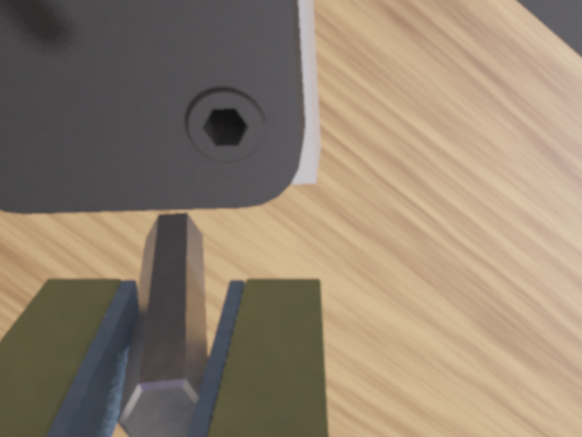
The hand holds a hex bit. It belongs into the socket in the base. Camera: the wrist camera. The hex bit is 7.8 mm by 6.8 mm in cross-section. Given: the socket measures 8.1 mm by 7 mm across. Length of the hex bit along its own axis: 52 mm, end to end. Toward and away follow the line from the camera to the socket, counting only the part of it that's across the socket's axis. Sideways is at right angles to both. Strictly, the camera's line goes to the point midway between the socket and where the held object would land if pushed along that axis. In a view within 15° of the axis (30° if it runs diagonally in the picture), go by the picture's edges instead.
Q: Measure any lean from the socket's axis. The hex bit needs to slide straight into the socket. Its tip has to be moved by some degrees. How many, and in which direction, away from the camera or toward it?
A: 13.3 degrees, toward the camera.
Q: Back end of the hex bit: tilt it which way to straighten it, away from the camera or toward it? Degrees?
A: Away from the camera, 13.3°
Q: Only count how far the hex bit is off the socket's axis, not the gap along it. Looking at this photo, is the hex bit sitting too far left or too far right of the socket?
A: It's sitting too far left.
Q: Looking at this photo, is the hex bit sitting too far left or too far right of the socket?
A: It's sitting too far left.
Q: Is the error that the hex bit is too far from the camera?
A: Yes
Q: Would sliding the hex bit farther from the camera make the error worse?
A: Yes
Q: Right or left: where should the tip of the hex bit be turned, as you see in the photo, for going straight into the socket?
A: right
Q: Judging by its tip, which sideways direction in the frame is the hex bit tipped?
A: Left
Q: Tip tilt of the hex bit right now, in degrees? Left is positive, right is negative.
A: +5.9°
